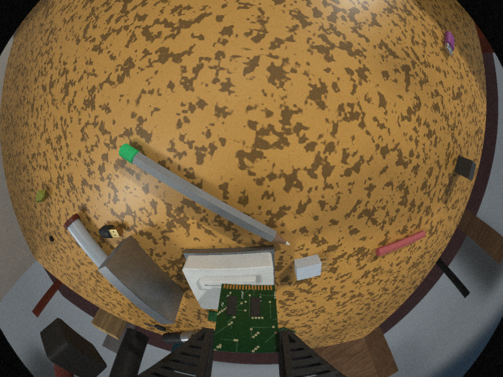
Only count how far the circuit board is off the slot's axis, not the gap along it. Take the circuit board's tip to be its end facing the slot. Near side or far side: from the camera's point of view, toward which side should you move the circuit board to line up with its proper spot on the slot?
Far side

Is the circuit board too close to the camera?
Yes.

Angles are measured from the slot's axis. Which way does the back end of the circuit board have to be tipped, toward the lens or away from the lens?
Toward the lens

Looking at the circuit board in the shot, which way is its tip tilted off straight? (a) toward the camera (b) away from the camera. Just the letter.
a

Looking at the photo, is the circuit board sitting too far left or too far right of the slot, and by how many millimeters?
Too far right, 14.4 mm

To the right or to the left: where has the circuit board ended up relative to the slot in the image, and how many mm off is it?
To the right, 14.4 mm

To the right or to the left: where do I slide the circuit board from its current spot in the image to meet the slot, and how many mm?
To the left, 14.4 mm

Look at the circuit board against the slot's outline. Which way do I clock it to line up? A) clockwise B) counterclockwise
B

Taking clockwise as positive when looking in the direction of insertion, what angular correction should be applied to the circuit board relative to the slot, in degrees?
-6°
